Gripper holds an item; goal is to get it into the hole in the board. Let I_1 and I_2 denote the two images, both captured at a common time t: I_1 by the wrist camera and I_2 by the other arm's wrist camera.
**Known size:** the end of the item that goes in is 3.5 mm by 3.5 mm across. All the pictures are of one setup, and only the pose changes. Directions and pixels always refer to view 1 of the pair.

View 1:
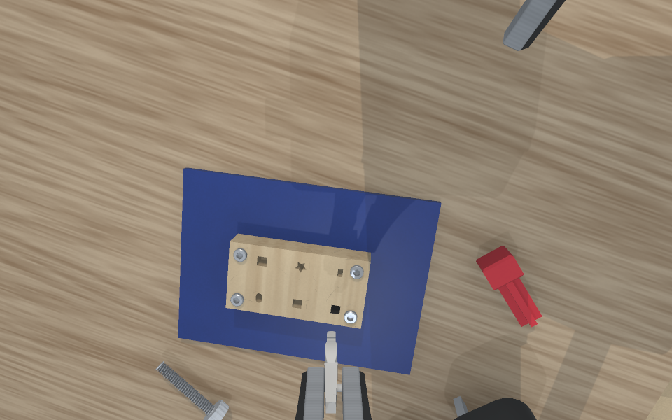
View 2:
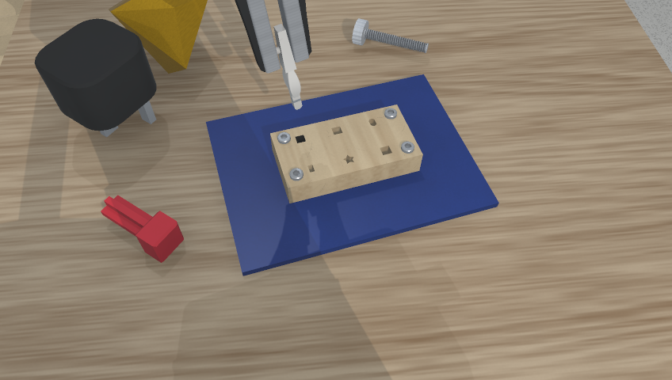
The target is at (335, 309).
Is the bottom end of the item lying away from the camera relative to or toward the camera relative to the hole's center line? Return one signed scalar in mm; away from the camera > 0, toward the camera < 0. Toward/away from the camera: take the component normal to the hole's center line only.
0.0
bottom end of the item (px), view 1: (331, 332)

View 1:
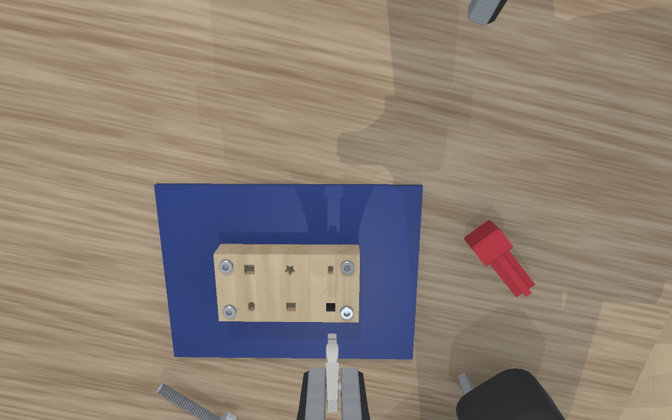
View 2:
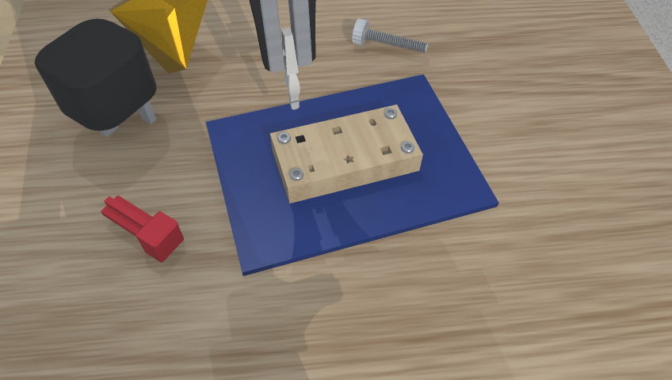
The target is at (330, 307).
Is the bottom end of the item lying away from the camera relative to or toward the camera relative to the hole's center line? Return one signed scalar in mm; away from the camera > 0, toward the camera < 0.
2.7
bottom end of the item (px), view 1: (332, 335)

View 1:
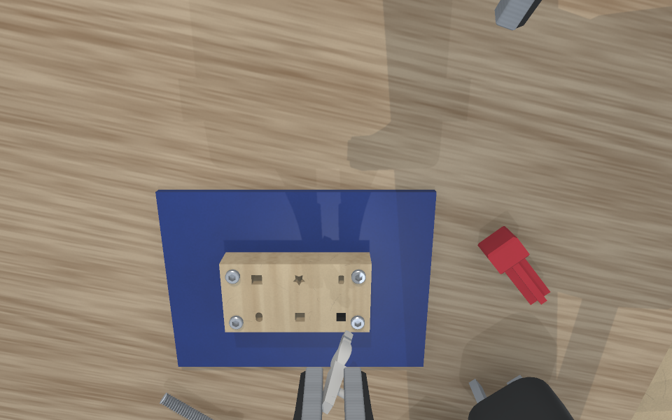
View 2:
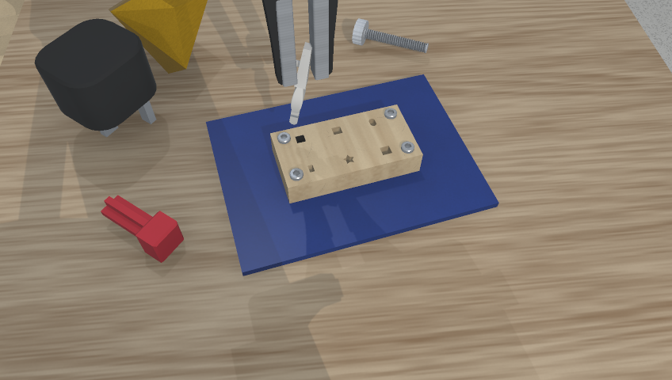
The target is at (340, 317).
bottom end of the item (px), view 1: (348, 332)

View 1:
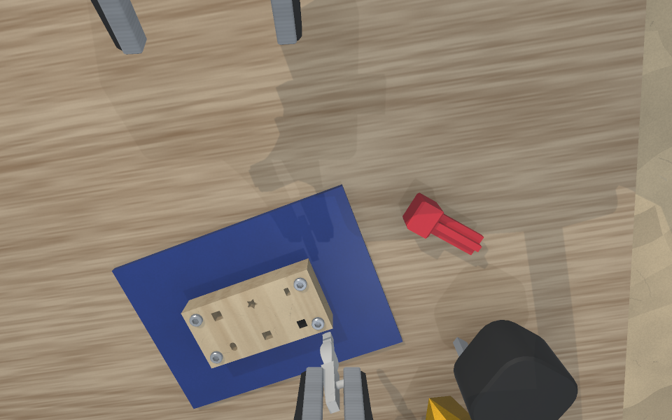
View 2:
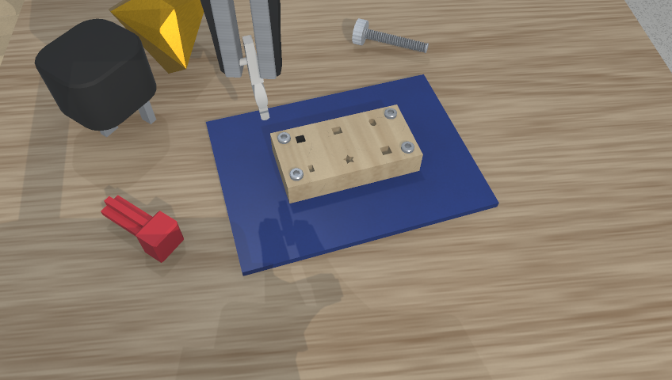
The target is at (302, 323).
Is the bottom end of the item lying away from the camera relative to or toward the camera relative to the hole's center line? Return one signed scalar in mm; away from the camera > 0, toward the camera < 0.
-12.3
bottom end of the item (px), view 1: (327, 334)

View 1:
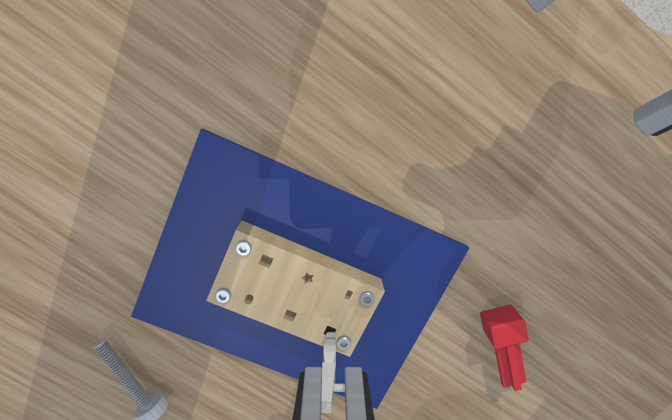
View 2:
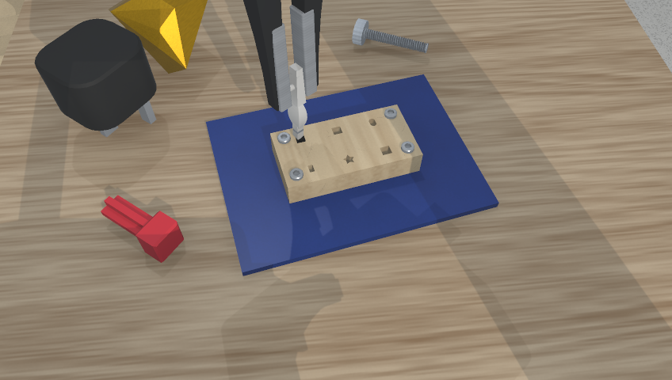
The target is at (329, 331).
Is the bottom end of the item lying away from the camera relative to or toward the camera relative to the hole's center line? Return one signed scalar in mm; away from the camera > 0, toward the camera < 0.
0.9
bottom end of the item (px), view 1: (331, 333)
